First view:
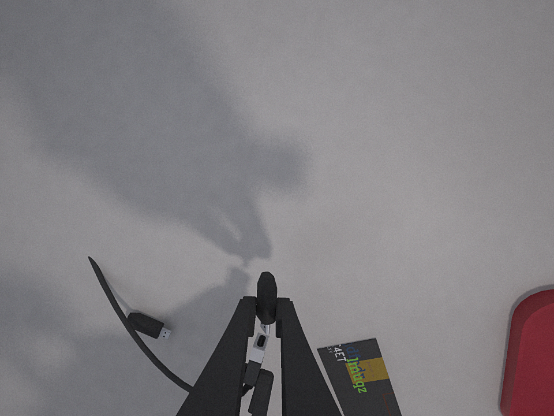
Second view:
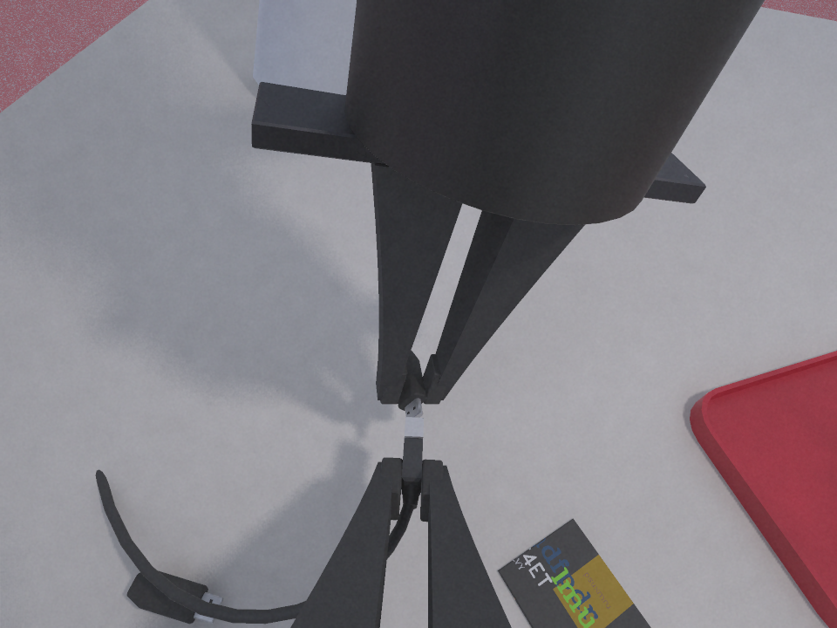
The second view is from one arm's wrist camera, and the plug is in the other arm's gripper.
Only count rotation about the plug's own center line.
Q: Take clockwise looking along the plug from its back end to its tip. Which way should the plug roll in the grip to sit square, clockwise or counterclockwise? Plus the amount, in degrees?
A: clockwise, 28°

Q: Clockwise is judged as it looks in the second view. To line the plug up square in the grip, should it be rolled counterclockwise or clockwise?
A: counterclockwise

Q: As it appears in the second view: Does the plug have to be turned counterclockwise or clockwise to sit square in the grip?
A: counterclockwise

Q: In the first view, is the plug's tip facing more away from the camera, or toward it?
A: away
